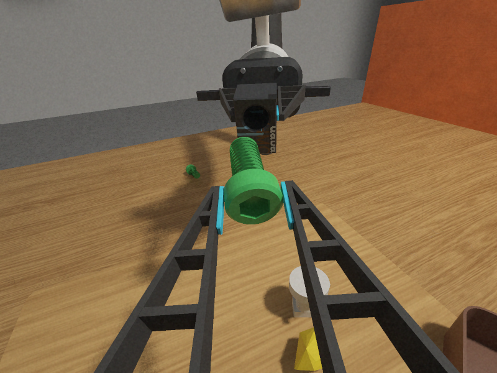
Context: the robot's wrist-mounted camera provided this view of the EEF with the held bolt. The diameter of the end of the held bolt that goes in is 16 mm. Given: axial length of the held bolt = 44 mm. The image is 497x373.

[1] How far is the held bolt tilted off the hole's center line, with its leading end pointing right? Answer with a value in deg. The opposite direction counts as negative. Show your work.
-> Leading end at (243, 148)
30 mm back along its center line: (250, 184)
If it were straight, that would be at (237, 185)
The difference has a component of 13.0 px right
At about 2.18 px/mm, that's 13.0 / 2.18 = 6.0 mm
Its tail end leans asin(6.0 / 30) = 12° that way, so its leading end points left
So: -12
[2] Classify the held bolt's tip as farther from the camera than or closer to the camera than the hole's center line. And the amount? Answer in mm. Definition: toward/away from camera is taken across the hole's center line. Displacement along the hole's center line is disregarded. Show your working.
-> Leading end at (243, 148), hole at (255, 119)
Gap along the axis ≈ 31.2 mm
Pushed straight in, it lands at (248, 121)
Its miss has a component of 3.7 px farther from the camera
Scale that way ≈ 1.43 px/mm
Offset = 3.7 / 1.43 = 2.6 mm
So: 2.6 mm farther
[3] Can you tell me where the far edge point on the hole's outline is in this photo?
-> (254, 130)
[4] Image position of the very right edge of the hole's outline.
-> (268, 121)
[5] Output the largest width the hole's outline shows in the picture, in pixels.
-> 26
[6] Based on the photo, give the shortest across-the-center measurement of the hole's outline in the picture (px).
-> 24
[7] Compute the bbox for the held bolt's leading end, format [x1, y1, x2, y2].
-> [230, 137, 256, 159]
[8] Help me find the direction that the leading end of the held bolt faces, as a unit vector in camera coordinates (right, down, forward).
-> [-0.12, -0.67, 0.73]
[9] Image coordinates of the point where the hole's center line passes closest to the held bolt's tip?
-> (252, 145)
